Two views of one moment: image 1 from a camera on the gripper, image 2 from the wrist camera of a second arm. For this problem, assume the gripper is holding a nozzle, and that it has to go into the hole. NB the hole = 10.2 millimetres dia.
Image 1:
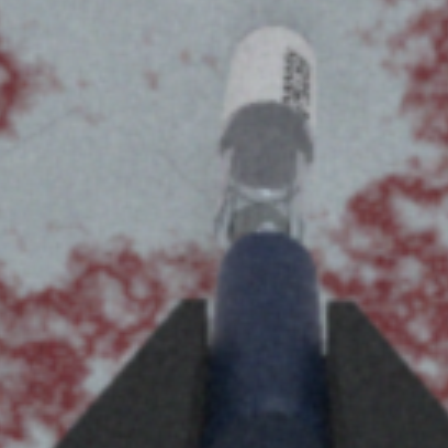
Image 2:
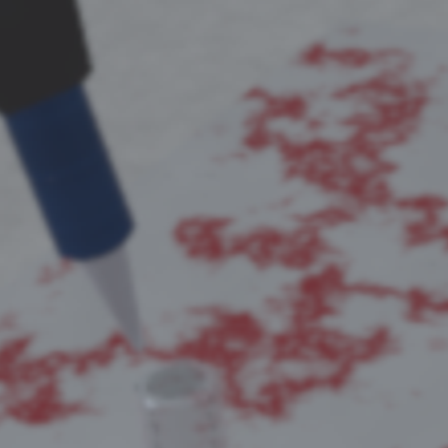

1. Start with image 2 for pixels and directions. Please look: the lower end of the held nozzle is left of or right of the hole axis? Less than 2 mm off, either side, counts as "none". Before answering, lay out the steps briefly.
Tip at (139, 348), hole at (175, 381)
Gap along the axis ≈ 7.5 mm
Pushed straight in, it lands at (146, 385)
Its miss has a component of 29.6 px left
Scale that way ≈ 5.88 px/mm
Offset = 29.6 / 5.88 = 5.0 mm
So: Left

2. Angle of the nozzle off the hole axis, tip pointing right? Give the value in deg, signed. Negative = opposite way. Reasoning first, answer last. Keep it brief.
Tip at (139, 348)
30 mm back along its center line: (80, 197)
If it were straight, that would be at (112, 188)
The difference has a component of 33.3 px left
At about 6.4 px/mm, that's 33.3 / 6.4 = 5.2 mm
Its tail end leans asin(5.2 / 30) = 10° that way, so its tip points right
So: 10
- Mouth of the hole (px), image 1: (259, 231)
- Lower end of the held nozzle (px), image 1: (267, 227)
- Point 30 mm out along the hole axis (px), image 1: (249, 332)
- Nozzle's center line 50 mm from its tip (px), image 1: (267, 359)
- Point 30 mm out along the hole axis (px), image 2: (151, 227)
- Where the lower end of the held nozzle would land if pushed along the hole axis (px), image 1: (269, 205)

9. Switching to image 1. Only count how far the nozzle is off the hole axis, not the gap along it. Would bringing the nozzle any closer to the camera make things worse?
Yes

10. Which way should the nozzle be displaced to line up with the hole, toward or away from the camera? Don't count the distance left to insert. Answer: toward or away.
away
